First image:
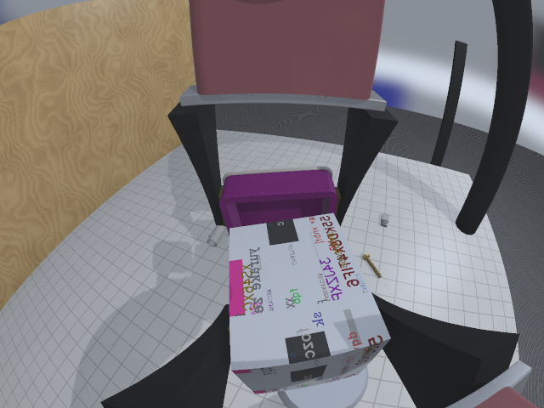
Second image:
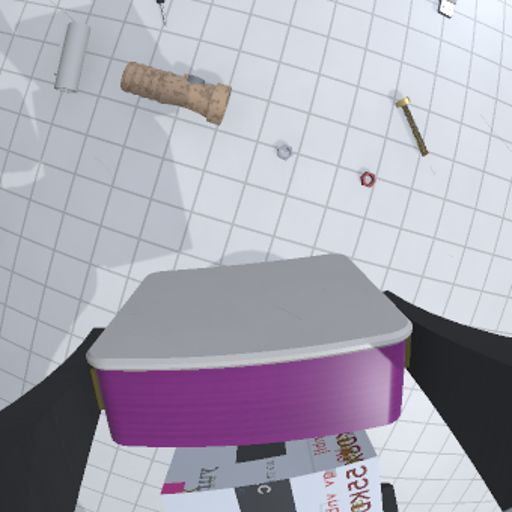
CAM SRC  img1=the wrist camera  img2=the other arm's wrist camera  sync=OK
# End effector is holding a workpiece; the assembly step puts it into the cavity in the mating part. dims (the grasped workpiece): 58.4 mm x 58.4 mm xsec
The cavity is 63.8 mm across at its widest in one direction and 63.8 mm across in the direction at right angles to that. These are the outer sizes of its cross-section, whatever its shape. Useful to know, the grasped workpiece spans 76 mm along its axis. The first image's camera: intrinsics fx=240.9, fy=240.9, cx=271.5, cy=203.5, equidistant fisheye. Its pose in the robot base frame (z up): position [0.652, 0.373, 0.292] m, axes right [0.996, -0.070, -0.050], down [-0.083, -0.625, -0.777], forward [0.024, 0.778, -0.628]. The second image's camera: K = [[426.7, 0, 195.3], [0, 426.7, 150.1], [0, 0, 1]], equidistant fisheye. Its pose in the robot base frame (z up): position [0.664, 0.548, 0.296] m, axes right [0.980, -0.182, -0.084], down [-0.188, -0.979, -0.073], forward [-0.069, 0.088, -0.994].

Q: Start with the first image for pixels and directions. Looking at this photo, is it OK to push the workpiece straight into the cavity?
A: No. Tilt the workpiece's tail end 7° to the left and 7° further from the camera, pivoting on its leading end. Move the workpiece 2.3 mm to the left and 3.7 mm further from the camera. Then guide it straight in.
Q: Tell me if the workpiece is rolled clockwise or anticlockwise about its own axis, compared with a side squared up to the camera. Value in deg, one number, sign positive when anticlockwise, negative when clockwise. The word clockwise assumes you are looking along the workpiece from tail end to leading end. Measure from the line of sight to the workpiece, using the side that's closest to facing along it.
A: -5
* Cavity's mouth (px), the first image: [280, 234]
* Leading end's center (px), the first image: [285, 255]
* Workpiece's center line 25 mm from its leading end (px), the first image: [292, 288]
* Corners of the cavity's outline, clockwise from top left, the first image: [226, 203], [330, 197], [322, 257], [243, 261]
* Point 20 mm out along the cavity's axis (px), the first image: [281, 258]
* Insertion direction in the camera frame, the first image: [0.00, -0.68, 0.73]
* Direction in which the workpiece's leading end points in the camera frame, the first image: [-0.12, -0.58, 0.80]
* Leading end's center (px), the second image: [265, 429]
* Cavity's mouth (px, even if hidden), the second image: [253, 372]
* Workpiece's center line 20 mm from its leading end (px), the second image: [276, 475]
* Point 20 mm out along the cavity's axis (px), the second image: [257, 421]
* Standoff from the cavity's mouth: 20.9 mm
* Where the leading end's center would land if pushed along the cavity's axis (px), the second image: [261, 377]
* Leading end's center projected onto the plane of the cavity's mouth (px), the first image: [284, 230]
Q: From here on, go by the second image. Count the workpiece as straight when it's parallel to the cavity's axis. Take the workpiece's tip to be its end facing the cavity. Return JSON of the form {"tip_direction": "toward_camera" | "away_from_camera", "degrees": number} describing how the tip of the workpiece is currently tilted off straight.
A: {"tip_direction": "away_from_camera", "degrees": 7}
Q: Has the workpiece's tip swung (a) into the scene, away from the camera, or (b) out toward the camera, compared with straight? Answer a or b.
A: a
